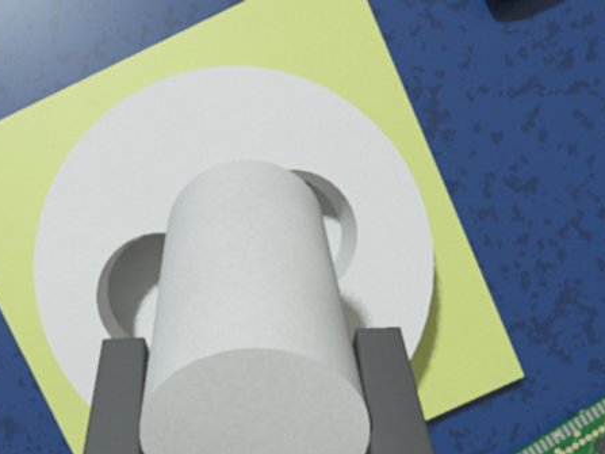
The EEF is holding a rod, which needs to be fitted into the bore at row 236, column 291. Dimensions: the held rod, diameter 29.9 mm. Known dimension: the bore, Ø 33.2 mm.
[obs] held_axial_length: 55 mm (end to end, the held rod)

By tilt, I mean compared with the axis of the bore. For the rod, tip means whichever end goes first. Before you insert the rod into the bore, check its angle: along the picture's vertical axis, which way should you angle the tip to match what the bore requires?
Down
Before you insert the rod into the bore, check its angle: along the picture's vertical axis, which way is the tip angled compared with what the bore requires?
Up
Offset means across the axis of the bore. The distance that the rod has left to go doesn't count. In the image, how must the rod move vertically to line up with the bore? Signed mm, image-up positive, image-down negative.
-0.7 mm
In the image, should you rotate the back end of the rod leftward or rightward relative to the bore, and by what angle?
Rightward, 2°
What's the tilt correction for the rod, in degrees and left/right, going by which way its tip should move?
2° left
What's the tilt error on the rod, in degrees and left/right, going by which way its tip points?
2° right
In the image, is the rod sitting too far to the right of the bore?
No
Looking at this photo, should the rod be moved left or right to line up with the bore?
It should be moved right.
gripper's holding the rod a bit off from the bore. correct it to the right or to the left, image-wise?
to the right
